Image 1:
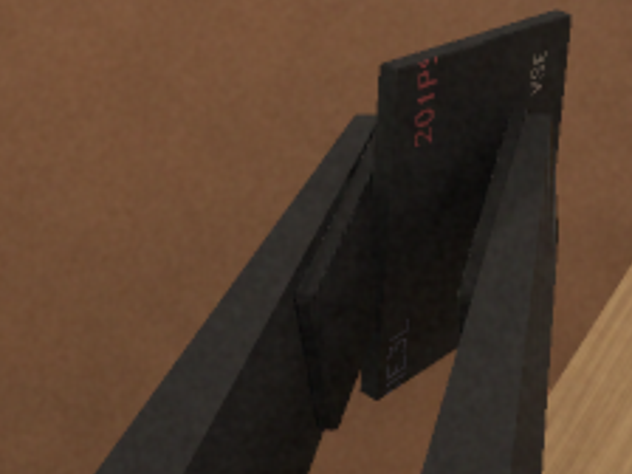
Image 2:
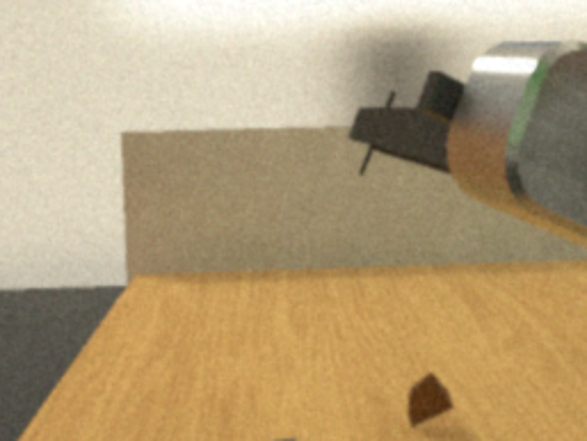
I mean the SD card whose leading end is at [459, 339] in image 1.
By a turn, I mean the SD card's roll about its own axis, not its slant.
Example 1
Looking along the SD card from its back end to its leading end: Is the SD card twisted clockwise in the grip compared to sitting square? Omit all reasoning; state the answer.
Yes
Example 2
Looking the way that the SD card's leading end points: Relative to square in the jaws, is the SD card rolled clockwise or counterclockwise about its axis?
Clockwise
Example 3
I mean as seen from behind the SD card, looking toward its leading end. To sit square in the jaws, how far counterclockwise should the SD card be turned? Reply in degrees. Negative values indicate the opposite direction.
31
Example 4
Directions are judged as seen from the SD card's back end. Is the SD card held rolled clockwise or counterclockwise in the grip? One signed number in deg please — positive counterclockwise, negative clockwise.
-31
